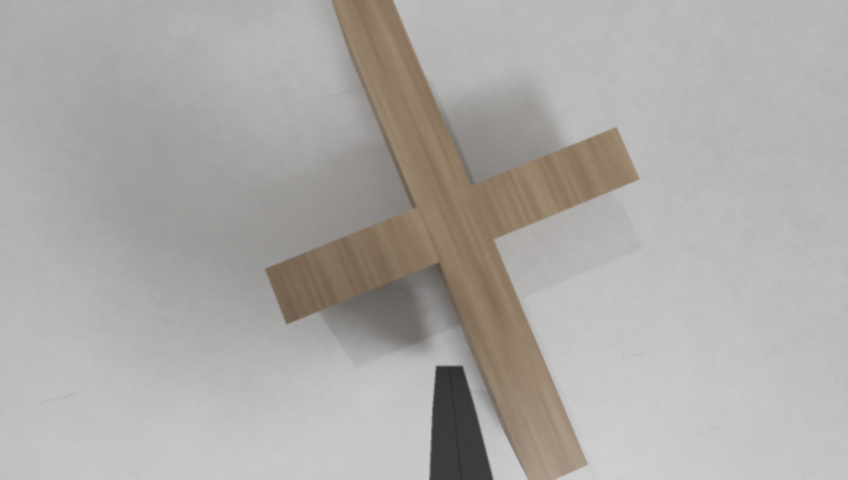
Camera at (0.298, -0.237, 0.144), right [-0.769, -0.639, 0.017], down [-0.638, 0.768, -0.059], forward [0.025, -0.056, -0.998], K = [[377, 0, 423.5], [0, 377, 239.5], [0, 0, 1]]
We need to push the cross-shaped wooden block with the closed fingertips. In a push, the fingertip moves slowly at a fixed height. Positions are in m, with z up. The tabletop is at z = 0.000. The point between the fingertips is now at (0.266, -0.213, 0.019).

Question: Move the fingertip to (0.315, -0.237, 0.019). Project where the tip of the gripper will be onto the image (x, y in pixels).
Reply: (379, 228)

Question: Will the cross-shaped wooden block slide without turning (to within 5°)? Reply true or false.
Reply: false

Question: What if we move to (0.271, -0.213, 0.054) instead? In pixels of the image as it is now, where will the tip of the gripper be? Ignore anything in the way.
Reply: (443, 415)

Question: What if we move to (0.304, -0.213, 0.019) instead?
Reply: (357, 305)
